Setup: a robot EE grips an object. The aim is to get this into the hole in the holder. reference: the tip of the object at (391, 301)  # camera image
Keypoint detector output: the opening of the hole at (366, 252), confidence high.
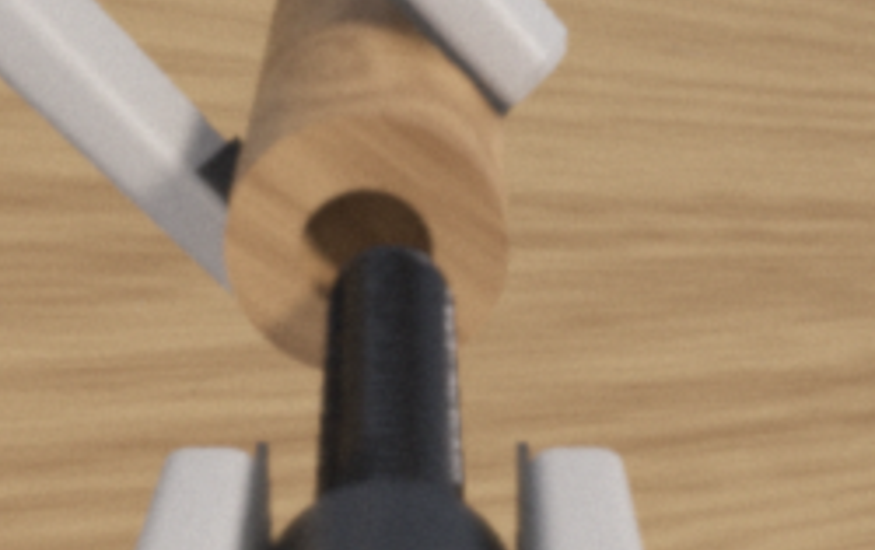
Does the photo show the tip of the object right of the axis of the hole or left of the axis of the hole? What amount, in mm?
3 mm right
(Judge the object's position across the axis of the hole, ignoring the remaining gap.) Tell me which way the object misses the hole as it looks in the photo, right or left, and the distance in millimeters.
Right, 3 millimeters
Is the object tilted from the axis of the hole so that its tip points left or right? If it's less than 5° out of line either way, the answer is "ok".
ok
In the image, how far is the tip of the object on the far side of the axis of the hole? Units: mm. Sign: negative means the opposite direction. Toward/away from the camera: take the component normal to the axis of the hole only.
5
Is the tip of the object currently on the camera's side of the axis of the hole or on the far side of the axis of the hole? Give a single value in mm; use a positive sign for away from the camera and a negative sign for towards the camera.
5
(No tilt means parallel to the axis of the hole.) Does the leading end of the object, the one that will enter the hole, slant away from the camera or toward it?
away
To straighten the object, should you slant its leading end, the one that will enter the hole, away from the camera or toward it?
toward
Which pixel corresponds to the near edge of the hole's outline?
(370, 188)
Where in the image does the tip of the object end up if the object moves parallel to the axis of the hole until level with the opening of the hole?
(391, 300)
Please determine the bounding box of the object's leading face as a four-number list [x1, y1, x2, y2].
[329, 243, 452, 358]
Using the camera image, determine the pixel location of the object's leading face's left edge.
(329, 297)
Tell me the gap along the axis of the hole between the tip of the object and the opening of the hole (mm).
0
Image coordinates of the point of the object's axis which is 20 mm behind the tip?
(390, 394)
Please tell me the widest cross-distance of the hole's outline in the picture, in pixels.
137
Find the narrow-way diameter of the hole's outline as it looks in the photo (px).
125
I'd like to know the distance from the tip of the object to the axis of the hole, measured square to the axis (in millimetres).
5
